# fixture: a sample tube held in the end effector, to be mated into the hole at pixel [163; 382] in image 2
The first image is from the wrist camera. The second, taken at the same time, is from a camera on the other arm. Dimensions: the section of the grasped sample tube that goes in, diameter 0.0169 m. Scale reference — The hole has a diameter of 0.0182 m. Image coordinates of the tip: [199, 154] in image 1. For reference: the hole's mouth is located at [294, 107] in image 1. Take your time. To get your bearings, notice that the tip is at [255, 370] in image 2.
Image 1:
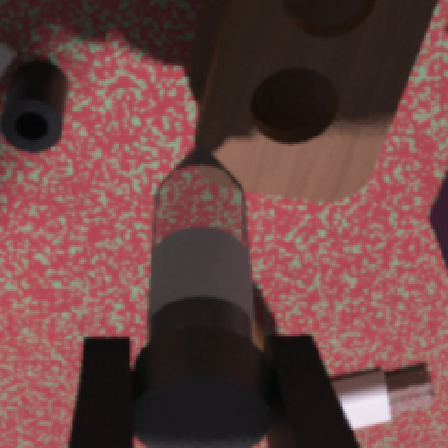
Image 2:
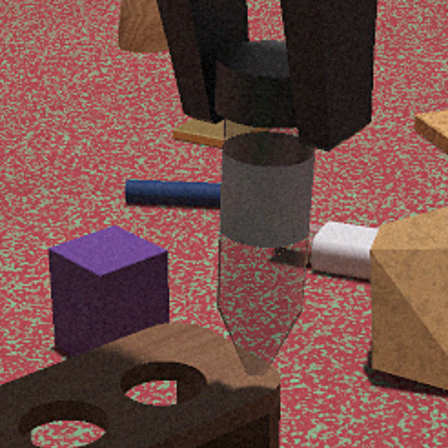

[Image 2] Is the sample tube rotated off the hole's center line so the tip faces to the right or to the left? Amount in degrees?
2 deg left
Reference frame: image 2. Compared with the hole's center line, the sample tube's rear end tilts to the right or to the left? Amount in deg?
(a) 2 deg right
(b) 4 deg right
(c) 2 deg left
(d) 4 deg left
a
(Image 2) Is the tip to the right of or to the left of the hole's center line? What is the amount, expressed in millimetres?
19.1 mm right
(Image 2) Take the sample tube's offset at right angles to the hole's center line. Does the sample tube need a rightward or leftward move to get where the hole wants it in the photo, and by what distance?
Leftward, 19.1 mm
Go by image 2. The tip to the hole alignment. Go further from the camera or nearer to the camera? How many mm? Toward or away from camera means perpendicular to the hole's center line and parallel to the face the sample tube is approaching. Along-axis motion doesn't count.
7.2 mm further
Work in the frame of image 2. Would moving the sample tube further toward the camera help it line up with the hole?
No
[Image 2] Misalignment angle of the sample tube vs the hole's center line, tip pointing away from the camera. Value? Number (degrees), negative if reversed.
2
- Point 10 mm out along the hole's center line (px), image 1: [301, 135]
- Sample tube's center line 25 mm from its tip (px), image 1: [200, 238]
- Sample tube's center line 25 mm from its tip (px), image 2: [262, 260]
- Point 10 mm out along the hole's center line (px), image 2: [162, 340]
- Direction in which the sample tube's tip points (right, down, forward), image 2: [-0.01, 0.85, 0.52]
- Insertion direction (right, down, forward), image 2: [0.03, 0.87, 0.50]
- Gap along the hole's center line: 6.9 mm
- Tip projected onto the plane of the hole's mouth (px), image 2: [255, 400]
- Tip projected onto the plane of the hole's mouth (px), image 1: [197, 134]
